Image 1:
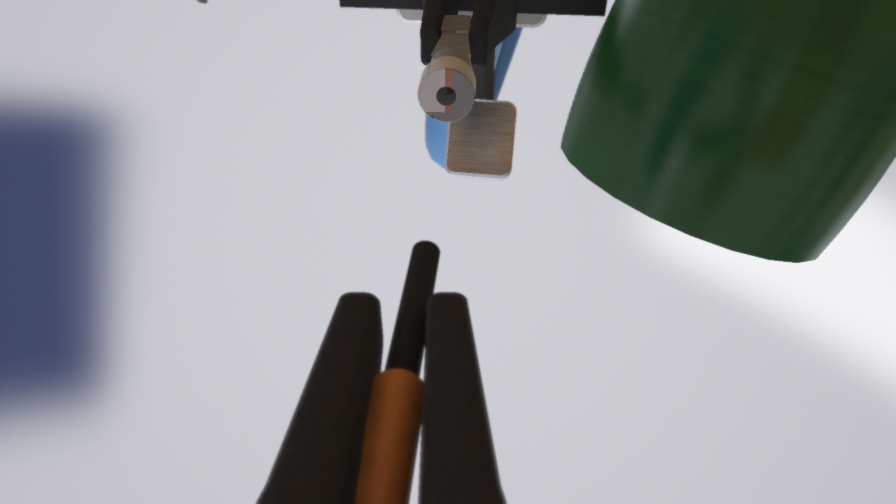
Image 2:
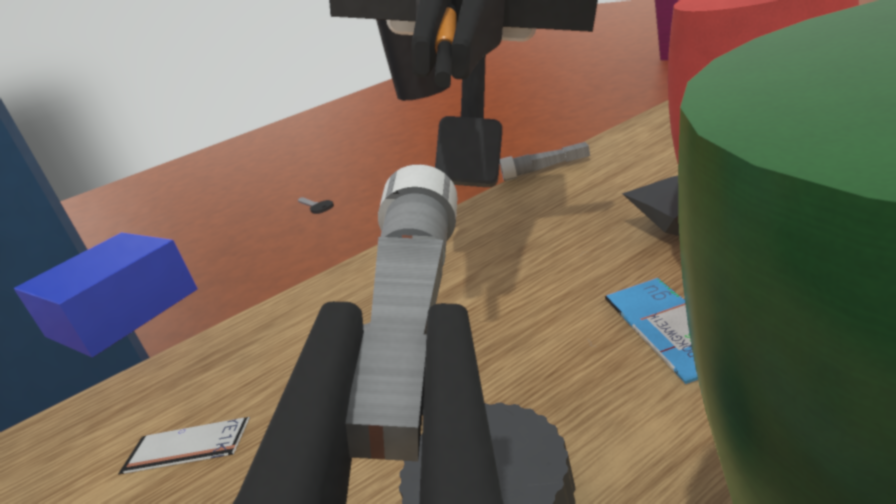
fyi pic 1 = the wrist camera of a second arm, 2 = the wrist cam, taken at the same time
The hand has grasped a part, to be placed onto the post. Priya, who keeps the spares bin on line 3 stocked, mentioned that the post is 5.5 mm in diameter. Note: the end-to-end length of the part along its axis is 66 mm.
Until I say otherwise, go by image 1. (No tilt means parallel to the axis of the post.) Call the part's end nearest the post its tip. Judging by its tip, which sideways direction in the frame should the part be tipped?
Left

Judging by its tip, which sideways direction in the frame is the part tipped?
Right

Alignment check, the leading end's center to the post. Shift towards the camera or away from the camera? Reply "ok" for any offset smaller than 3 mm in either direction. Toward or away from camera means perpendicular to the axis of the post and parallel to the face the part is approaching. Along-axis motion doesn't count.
ok

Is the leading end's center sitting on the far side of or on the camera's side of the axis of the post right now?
far side

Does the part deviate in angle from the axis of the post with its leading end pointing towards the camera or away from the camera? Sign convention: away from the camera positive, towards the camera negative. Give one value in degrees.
0

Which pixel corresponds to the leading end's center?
(446, 96)

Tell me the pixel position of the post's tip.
(426, 251)

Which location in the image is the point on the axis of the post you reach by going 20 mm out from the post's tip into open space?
(437, 195)

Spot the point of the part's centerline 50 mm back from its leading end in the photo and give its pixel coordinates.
(455, 39)

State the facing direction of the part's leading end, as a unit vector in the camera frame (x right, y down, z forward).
[-0.07, 0.60, -0.80]

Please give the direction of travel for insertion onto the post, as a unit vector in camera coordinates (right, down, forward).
[-0.10, 0.60, -0.80]

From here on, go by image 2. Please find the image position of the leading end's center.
(420, 196)

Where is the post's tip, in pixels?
(442, 79)

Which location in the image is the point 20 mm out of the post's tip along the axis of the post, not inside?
(441, 103)

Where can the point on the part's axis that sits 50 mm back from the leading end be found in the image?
(395, 358)

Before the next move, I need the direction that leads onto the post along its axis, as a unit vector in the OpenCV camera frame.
[0.02, -0.58, 0.81]

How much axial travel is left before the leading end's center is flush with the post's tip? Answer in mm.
74.9 mm

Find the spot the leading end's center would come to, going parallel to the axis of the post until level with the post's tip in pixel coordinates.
(432, 77)

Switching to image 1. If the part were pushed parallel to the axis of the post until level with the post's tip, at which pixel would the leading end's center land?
(409, 253)

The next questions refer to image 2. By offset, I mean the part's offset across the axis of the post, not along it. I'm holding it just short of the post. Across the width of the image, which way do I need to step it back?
To the right.

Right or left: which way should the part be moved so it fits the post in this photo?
right
